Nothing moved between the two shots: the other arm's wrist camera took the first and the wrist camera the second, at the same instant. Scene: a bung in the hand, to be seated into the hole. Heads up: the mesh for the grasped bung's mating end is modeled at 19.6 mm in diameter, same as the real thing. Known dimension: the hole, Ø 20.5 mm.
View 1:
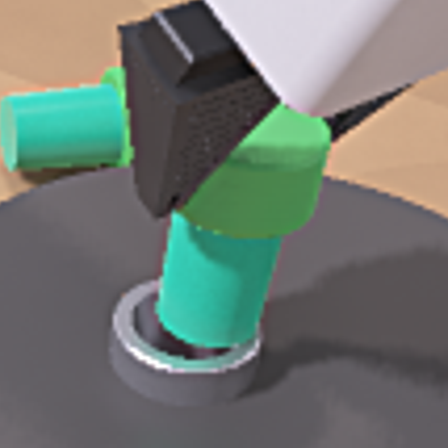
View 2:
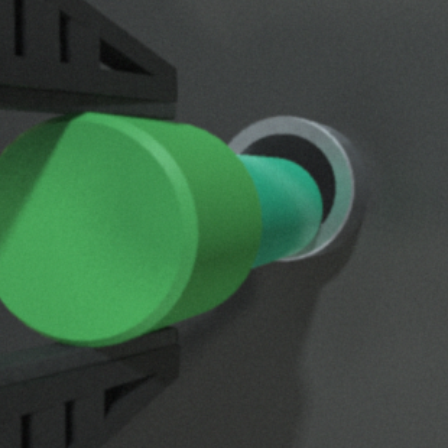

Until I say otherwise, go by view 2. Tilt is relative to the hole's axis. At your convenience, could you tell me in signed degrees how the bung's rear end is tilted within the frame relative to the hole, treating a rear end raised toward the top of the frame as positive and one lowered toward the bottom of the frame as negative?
-3.2°
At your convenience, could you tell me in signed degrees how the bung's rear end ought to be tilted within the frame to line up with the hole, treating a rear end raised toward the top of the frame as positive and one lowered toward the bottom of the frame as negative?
+3.2°
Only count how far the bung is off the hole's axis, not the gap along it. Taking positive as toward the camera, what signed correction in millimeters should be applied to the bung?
+1.1 mm
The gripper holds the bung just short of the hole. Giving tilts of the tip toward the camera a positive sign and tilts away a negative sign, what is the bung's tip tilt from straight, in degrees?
+1.6°
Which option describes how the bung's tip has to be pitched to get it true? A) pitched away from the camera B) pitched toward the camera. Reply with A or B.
A
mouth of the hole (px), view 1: (187, 322)
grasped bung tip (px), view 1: (207, 314)
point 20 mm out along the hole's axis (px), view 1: (200, 234)
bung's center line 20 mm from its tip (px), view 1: (227, 226)
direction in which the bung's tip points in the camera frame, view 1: [-0.10, 0.80, 0.59]
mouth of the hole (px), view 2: (281, 188)
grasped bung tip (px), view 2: (273, 208)
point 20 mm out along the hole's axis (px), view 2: (217, 184)
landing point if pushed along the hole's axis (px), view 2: (275, 208)
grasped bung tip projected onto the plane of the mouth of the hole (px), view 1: (206, 318)
